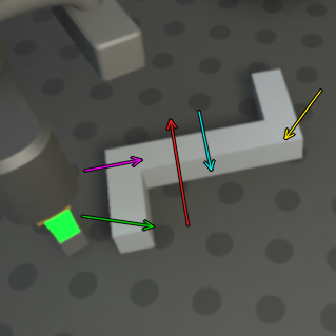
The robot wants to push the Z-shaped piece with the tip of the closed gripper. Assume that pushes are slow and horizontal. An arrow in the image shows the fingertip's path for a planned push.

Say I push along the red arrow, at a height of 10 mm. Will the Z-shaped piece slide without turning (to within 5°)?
No.
